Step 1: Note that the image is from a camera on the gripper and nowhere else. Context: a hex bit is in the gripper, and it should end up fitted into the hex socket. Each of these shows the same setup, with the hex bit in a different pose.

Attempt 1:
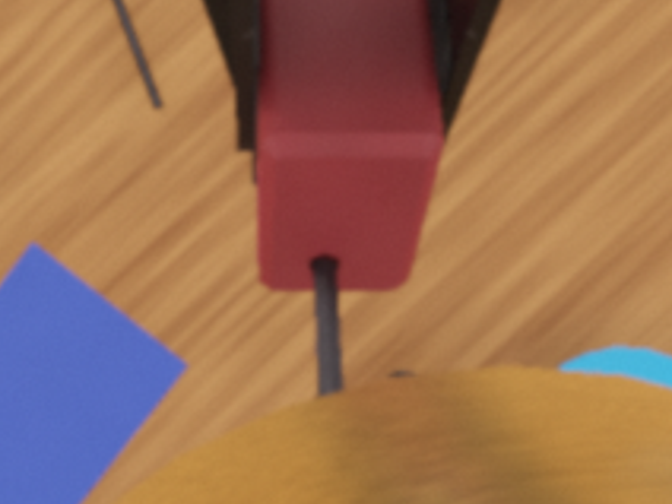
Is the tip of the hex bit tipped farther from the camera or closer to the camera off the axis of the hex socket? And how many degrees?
0 degrees

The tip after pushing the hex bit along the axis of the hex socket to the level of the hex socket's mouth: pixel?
[324, 264]

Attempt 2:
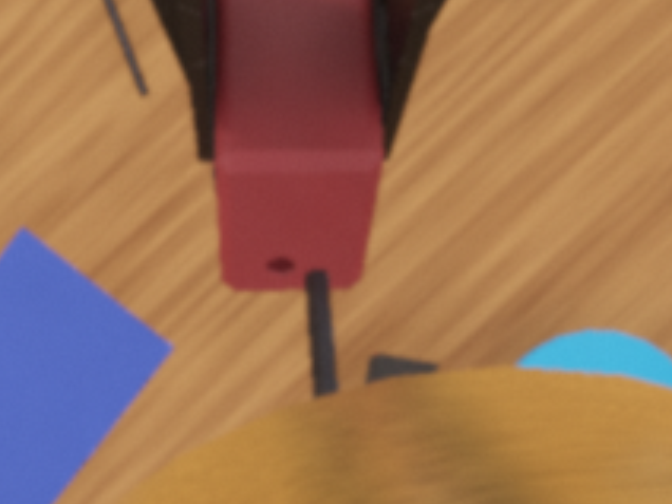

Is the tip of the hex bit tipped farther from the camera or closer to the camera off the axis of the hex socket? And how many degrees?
6 degrees farther

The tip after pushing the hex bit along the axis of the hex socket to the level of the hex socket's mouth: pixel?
[315, 240]

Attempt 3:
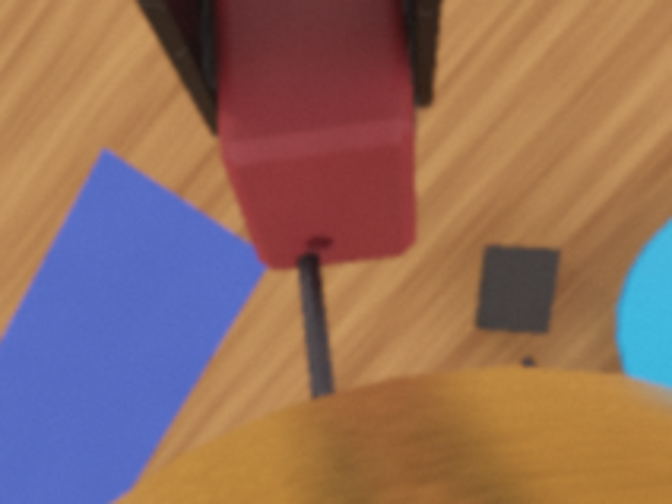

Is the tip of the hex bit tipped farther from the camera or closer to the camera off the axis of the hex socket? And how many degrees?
5 degrees farther

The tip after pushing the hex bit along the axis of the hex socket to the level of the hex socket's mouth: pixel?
[308, 256]

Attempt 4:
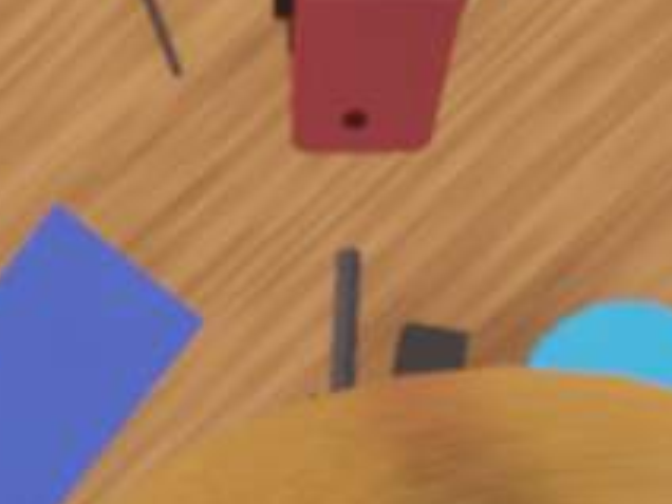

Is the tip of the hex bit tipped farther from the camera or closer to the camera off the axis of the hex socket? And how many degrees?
8 degrees closer

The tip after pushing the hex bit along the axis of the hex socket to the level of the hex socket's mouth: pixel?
[338, 94]

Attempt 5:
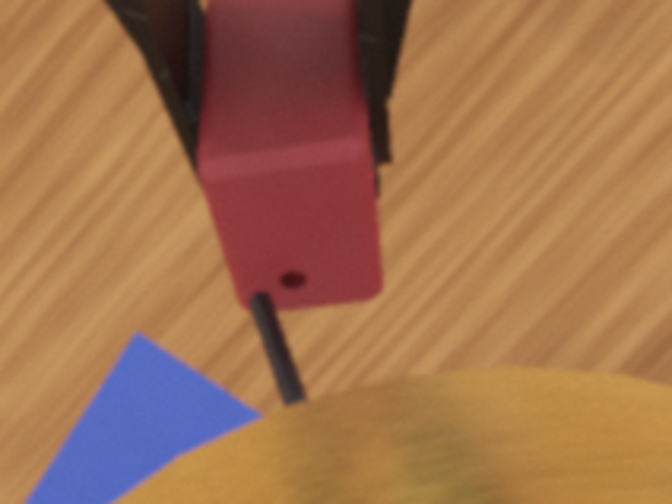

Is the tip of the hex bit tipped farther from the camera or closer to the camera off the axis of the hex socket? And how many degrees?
7 degrees farther

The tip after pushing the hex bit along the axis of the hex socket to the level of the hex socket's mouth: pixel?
[259, 284]

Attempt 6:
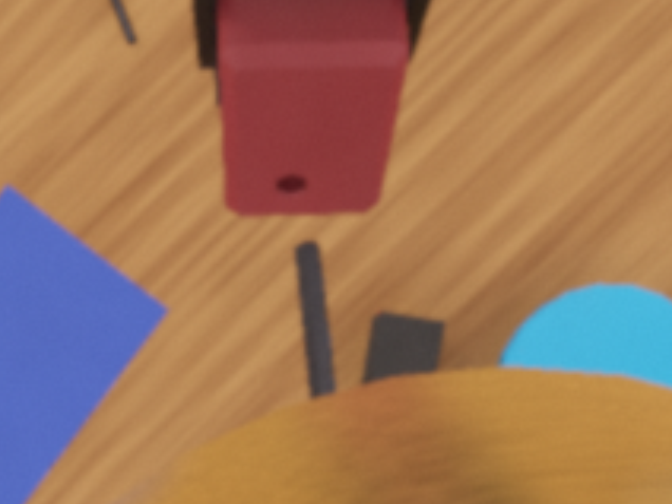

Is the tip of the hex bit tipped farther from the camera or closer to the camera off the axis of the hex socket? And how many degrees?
10 degrees closer

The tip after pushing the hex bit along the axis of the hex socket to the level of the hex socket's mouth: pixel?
[303, 185]

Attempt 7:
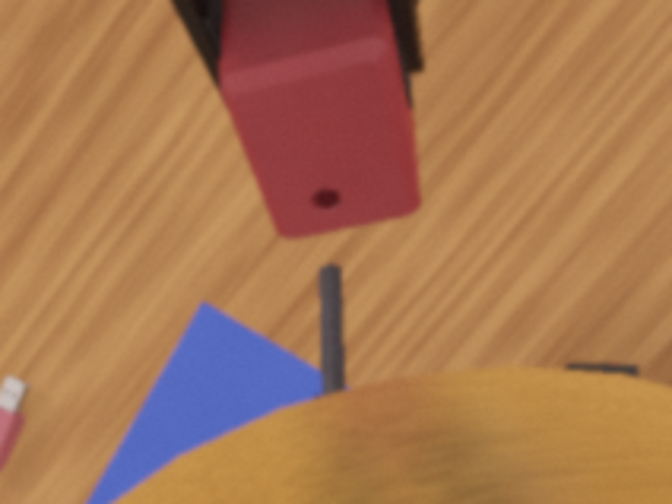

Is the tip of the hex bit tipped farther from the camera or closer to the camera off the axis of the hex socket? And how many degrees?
3 degrees closer

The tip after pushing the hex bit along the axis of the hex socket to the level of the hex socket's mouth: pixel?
[328, 209]

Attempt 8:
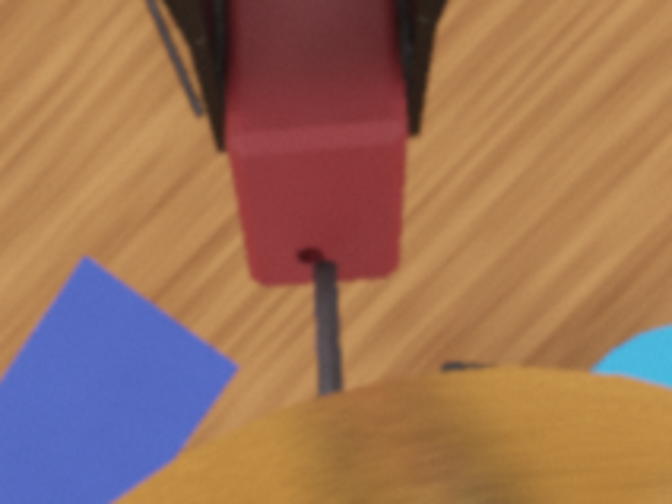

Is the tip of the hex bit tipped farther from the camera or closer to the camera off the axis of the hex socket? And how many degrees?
0 degrees

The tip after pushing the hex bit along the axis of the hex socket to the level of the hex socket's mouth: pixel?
[324, 250]
